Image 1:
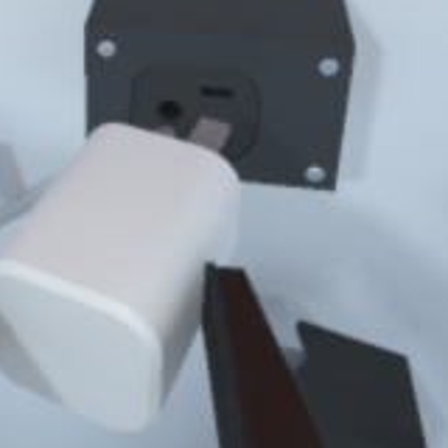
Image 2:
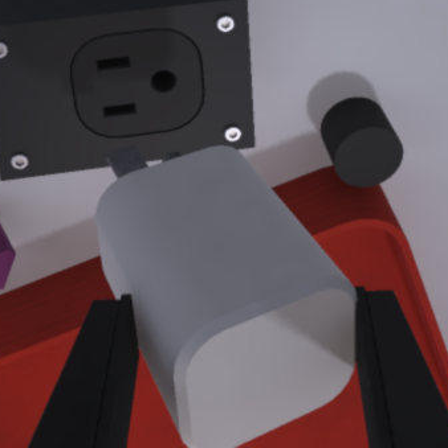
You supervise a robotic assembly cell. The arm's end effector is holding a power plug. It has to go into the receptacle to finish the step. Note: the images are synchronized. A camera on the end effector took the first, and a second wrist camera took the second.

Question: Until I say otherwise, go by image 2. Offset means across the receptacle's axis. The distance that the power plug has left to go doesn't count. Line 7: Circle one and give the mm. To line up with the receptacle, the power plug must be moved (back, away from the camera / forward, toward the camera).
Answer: Forward, toward the camera, 8 mm

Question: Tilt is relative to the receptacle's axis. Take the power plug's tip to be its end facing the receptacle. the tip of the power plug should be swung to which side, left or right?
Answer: right

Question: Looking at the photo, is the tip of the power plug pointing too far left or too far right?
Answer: It's pointing too far left.
